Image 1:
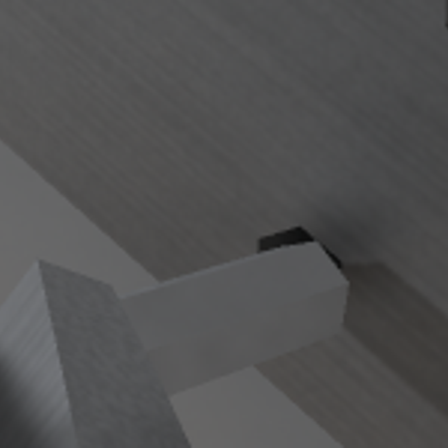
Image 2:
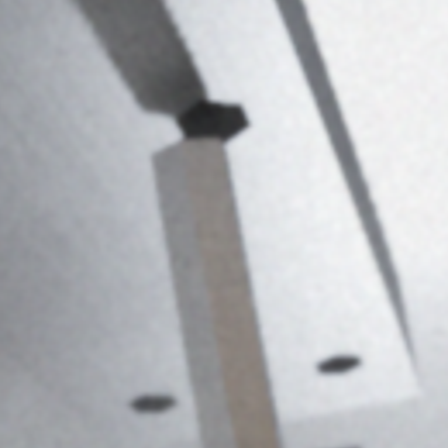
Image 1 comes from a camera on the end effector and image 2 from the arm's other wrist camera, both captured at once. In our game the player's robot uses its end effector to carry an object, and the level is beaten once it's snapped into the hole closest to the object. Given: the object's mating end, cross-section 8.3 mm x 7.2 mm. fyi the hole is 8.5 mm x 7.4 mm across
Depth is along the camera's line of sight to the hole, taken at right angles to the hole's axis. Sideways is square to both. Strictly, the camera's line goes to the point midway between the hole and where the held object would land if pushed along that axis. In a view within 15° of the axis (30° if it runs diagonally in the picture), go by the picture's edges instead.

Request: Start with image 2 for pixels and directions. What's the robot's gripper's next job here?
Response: Swing the object's tail end 5° left and 17° closer to the camera, pivoting on its tip. Turn it 3° counterclockwise, as seen from its tail end. Shift the object 2.7 mm right and 1.1 mm farther from the camera. Then slide it straight in.
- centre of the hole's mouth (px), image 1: [298, 273]
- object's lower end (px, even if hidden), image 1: [312, 288]
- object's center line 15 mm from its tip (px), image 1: [192, 328]
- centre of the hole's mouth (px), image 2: [213, 123]
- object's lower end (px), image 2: [188, 149]
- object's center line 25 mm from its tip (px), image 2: [233, 393]
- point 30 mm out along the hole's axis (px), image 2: [239, 388]
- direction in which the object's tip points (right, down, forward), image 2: [-0.19, -0.98, 0.06]
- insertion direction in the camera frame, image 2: [-0.12, -0.93, 0.35]
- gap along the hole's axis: 3.9 mm
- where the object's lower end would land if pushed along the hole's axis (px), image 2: [186, 119]
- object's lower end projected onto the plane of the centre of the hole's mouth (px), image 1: [329, 268]
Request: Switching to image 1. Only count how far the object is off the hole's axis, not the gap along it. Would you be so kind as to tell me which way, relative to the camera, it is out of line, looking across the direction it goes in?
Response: Toward the camera
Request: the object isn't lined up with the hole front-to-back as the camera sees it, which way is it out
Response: forward, toward the camera
